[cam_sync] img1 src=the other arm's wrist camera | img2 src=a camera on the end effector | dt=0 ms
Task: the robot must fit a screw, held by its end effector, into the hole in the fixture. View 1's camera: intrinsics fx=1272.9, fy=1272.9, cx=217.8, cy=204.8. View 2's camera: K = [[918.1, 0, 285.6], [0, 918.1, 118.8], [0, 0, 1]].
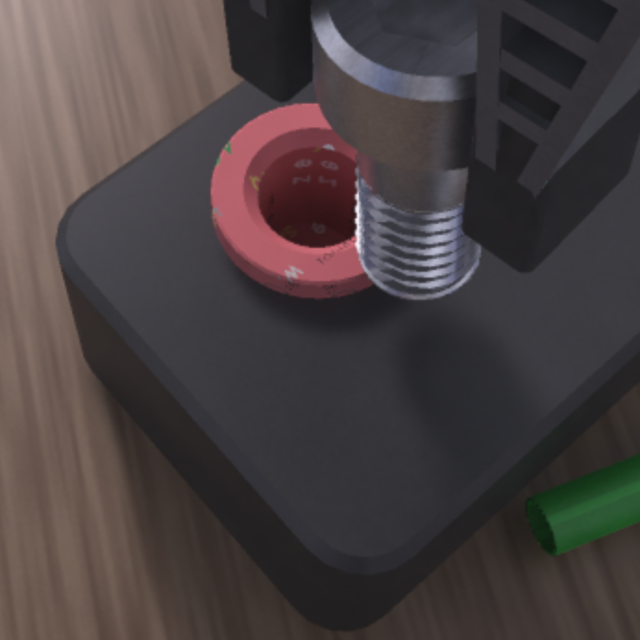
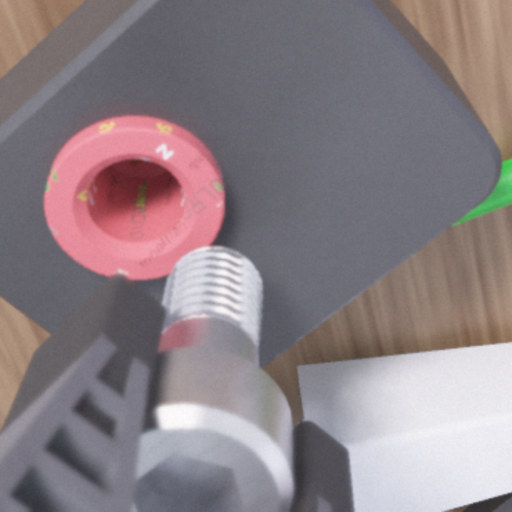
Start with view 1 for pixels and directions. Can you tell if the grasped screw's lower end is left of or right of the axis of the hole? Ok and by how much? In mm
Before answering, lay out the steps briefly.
Tip at [417, 251], hole at [316, 189]
Gap along the axis ≈ 5.4 mm
Pushed straight in, it lands at [412, 270]
Its miss has a component of 109.5 px right
Scale that way ≈ 7.41 px/mm
Offset = 109.5 / 7.41 = 14.8 mm
Answer: 14.8 mm right

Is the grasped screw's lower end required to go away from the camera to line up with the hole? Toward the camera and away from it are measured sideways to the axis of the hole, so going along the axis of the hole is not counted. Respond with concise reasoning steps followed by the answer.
View 1: tip at [417, 251], hole at [316, 189]
View 2: tip at [215, 285], hole at [135, 208]
Let g be the gap along the axis, d the offset away from view 1's camera, and s the offset to the right in view 1
s ≈ 14.8 mm
In view 1 it looks -6.6 mm out along the axis: 0.51 g + 0.86 d - 0.07 s = -6.6
In view 2 it looks 11.5 mm out along the axis: 0.52 g - 0.85 d + 0.03 s = 11.5
Solving: g = 5.4 mm, d = -9.7 mm
Answer: Yes

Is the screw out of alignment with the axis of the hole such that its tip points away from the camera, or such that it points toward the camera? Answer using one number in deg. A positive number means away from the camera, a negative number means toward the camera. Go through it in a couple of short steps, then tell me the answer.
Tip at [417, 251]
30 mm back along its center line: [427, 106]
If it were straight, that would be at [452, 124]
The difference has a component of 15.3 px away from the camera
At about 7.53 px/mm, that's 15.3 / 7.53 = 2.0 mm
Its tail end leans asin(2.0 / 30) = 4° that way, so its tip points toward the camera
Answer: -4

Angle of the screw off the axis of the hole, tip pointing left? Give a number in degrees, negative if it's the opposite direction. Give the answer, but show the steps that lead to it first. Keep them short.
Tip at [417, 251]
30 mm back along its center line: [427, 106]
If it were straight, that would be at [452, 124]
The difference has a component of 27.4 px left
At about 9.21 px/mm, that's 27.4 / 9.21 = 3.0 mm
Its tail end leans asin(3.0 / 30) = 6° that way, so its tip points right
Answer: -6
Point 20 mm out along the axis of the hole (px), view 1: [325, 108]
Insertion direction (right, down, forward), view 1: [0.01, 0.49, 0.87]
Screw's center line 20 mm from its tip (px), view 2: [205, 358]
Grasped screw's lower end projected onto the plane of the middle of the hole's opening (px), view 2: [214, 266]
